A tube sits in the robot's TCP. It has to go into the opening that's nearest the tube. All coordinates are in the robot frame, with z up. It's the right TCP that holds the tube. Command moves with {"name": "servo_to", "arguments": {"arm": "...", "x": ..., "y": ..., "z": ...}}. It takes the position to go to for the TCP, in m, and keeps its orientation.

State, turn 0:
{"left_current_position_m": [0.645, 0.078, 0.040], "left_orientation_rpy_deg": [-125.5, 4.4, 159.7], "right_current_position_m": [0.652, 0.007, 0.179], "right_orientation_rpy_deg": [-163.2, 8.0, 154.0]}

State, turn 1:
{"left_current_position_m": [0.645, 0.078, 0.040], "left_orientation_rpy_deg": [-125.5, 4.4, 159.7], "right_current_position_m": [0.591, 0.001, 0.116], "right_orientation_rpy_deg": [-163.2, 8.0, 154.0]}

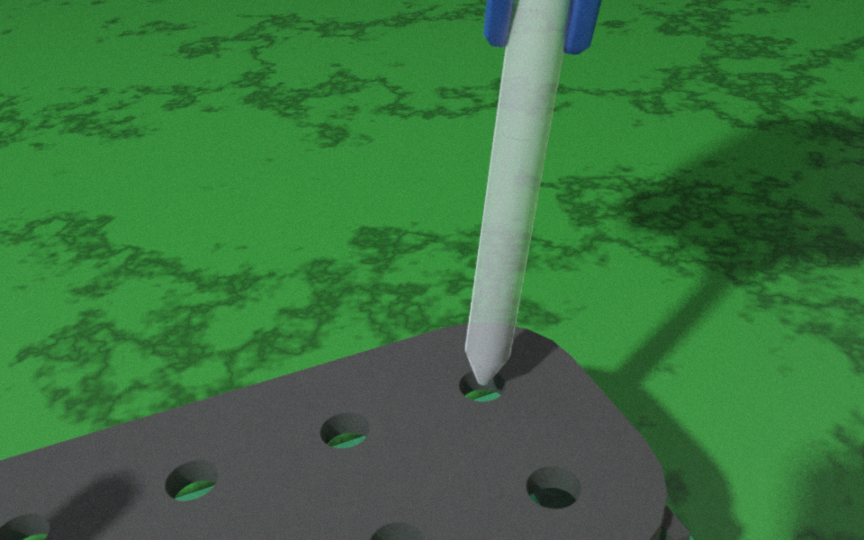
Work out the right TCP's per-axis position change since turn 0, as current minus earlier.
[-0.061, -0.006, -0.063]

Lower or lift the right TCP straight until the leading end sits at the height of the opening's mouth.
{"name": "servo_to", "arguments": {"arm": "right", "x": 0.591, "y": 0.001, "z": 0.114}}

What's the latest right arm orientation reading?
[-163.2, 8.0, 154.0]
